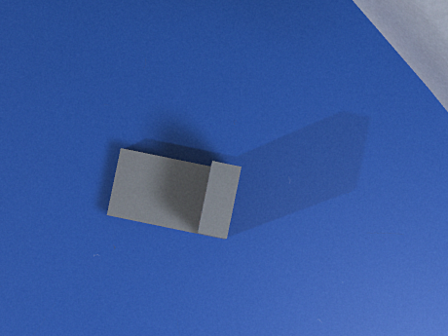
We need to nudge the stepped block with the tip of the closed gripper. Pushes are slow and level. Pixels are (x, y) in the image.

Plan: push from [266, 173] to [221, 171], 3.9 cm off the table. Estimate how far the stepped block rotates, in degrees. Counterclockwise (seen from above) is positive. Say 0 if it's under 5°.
24
